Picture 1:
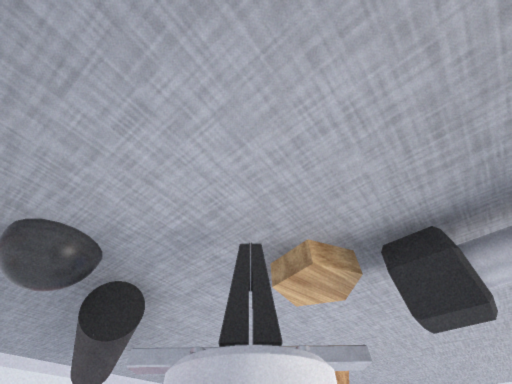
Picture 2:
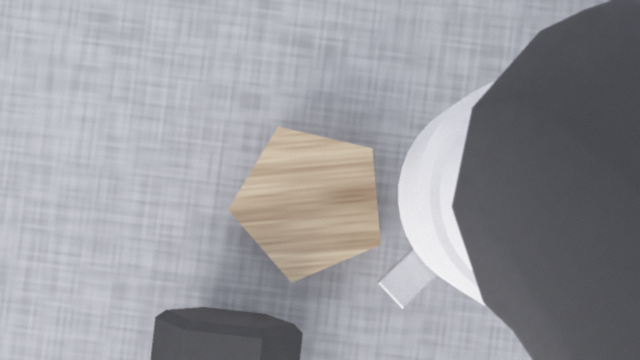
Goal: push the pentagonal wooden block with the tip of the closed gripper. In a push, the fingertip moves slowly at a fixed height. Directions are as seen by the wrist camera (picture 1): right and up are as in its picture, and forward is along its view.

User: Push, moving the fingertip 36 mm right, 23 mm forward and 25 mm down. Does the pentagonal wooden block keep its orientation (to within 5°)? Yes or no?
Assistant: Yes

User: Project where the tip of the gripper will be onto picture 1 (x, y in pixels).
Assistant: (306, 278)

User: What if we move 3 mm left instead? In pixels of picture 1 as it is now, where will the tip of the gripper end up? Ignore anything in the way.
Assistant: (244, 247)

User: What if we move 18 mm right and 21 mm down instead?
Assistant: (282, 286)

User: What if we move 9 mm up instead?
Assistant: (250, 232)

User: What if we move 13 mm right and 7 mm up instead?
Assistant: (275, 234)
